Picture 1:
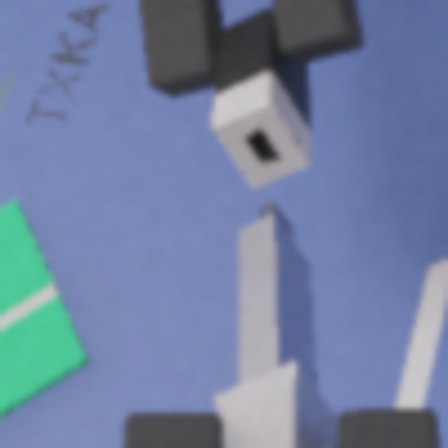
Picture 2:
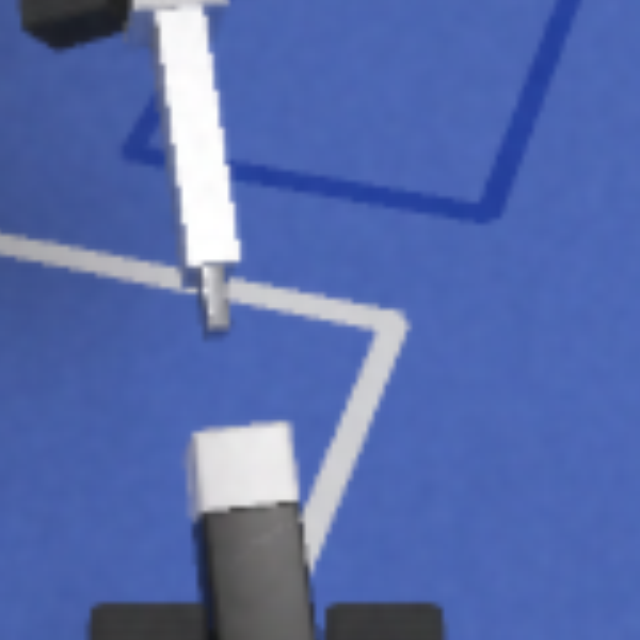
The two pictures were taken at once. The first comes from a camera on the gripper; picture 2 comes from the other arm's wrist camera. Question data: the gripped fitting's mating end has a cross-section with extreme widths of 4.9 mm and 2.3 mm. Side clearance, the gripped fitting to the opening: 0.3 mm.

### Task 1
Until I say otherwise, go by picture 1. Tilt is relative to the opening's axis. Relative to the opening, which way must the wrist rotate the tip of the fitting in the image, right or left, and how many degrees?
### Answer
Right, 1.7 degrees

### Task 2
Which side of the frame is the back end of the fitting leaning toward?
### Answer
Right

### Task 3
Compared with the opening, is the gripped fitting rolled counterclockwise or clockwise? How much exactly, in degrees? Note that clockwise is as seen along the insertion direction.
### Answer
Hard to tell from this view: probably between 27.0° clockwise and 6.0° counterclockwise. A closer look or another angle would help.

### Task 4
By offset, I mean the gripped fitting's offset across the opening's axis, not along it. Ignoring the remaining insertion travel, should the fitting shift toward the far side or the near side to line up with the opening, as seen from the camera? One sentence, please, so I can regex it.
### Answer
It should shift toward the near side.

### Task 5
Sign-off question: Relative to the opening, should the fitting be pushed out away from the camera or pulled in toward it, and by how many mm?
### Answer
In toward the camera, 3 mm

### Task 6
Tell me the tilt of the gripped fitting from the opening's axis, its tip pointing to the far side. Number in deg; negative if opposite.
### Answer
-1.6
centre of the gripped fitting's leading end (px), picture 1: (274, 216)
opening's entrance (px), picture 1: (262, 147)
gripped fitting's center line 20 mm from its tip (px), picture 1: (278, 335)
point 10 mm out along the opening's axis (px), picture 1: (260, 196)
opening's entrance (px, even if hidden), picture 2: (234, 435)
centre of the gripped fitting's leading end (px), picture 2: (217, 333)
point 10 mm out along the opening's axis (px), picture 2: (221, 323)
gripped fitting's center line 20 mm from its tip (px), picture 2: (189, 129)
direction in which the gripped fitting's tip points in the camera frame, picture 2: [0.15, 0.90, -0.42]
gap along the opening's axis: 10 mm
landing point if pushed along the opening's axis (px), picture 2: (230, 441)
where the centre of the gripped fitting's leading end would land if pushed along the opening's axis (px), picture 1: (275, 167)

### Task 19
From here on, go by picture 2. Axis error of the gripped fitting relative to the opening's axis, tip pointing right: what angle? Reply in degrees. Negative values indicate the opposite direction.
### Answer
0.9

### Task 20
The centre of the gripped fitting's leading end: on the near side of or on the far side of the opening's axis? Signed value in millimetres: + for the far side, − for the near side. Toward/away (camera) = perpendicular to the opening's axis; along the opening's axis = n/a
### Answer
3

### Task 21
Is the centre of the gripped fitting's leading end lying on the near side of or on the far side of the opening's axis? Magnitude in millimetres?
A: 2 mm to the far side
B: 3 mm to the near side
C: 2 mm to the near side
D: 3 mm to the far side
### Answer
D
